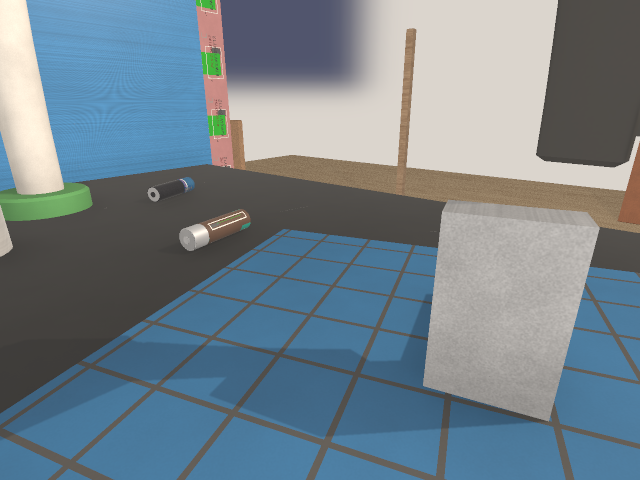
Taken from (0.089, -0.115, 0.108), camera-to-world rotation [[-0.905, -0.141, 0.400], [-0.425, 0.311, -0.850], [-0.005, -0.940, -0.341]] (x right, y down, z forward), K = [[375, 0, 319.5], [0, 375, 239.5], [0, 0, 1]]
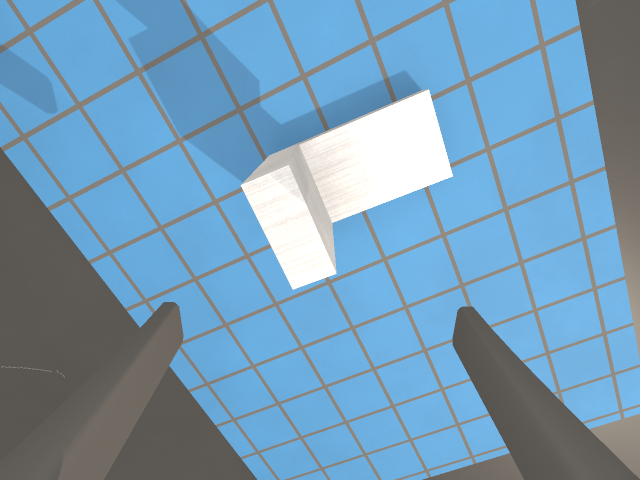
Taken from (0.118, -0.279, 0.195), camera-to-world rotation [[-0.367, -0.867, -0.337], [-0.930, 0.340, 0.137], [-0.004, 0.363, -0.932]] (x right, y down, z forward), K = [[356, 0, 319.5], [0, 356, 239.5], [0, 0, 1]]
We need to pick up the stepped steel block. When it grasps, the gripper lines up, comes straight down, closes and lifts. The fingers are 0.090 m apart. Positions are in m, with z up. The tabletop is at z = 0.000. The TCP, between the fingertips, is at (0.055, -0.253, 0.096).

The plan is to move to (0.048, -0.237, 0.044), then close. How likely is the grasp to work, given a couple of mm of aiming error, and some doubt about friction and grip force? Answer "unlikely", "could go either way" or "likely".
unlikely
